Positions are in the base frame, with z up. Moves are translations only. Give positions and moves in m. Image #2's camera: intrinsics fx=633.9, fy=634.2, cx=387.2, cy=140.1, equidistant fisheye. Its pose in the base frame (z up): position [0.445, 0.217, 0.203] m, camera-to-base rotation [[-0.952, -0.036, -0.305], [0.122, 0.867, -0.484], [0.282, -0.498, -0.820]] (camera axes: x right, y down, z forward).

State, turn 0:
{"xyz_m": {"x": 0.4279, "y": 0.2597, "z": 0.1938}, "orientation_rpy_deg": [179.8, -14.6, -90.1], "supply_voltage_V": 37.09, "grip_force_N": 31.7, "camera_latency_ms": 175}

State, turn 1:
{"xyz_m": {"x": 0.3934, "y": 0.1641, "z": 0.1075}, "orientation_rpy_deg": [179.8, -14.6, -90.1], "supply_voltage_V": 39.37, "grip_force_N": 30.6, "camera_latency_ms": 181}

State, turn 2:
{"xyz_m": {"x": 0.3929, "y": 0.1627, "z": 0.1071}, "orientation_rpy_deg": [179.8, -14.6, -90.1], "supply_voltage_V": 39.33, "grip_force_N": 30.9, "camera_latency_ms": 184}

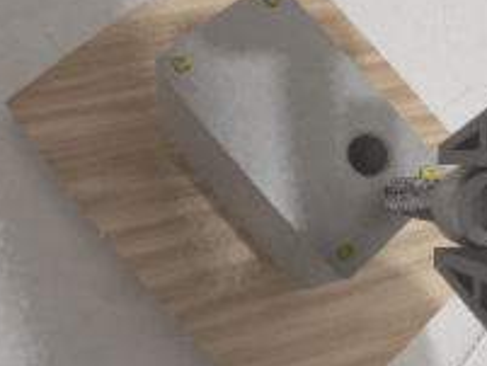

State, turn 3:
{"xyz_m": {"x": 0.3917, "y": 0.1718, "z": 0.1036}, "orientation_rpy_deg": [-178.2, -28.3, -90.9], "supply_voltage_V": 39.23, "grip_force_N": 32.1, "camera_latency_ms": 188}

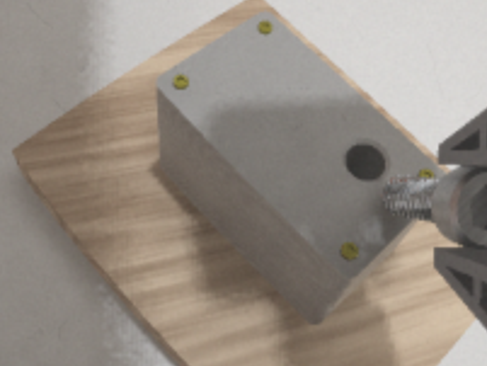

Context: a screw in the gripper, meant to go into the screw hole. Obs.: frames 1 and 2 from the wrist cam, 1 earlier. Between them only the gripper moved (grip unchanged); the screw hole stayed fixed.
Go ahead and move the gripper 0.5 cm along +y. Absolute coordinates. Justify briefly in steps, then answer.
Now at {"x": 0.3917, "y": 0.1718, "z": 0.1036}
Move by {"x": 0.0000, "y": 0.0050, "z": 0.0000}
x: 0.3917 + 0.0000 = 0.3917
y: 0.1718 + 0.0050 = 0.1768
z: 0.1036 + 0.0000 = 0.1036
So: {"x": 0.3917, "y": 0.1768, "z": 0.1036}
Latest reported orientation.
[-178.2, -28.3, -90.9]
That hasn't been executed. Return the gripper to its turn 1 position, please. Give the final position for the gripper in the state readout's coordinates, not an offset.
{"x": 0.3934, "y": 0.1641, "z": 0.1075}
